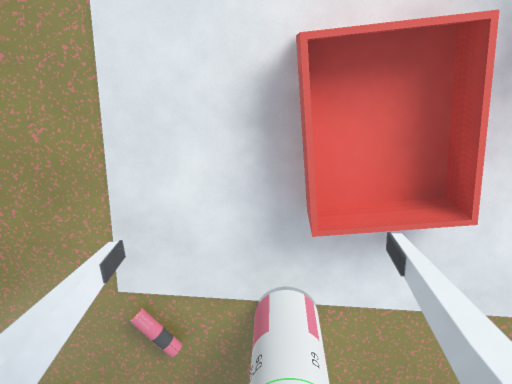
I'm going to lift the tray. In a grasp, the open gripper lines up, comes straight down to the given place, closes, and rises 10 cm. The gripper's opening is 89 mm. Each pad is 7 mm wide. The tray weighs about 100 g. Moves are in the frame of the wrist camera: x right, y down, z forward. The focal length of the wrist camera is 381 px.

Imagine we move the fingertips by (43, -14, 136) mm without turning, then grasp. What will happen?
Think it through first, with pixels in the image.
Open fingertips: (252, 200) and (381, 195)
Their height above the table: 23 mm
Way in: clear.
The fingers overlap it by 20 mm from their tips.
Width at the pads: 3 mm
Once gripped, the pads press on it head-on.
Weight: about 100 g
Center of mass: (383, 127), 67 mm horizontally from the middle of where it's gripped
The pads can hold that.
Answer: It's held firmly, and lifts cleanly.

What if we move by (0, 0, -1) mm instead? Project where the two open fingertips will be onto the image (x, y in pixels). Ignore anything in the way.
(123, 248) and (387, 241)
